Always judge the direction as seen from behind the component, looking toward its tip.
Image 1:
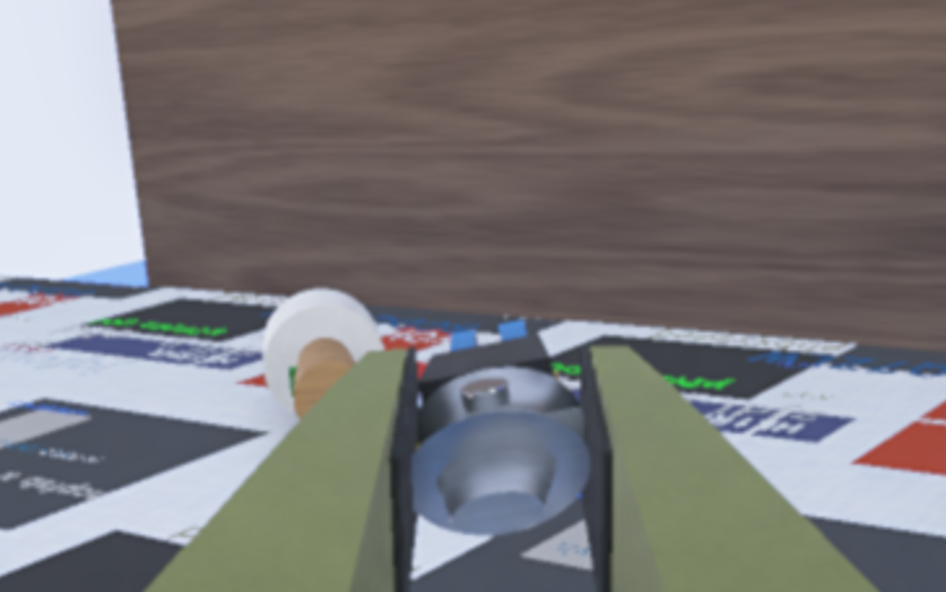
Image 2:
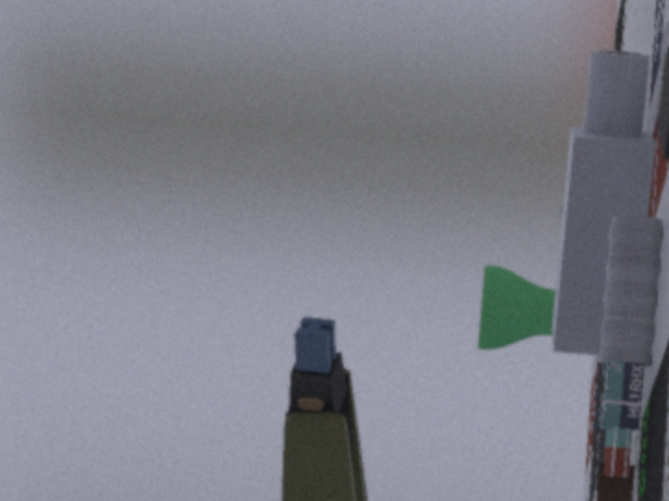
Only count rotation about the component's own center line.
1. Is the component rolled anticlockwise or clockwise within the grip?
anticlockwise

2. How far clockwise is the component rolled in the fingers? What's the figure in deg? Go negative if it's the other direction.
-11
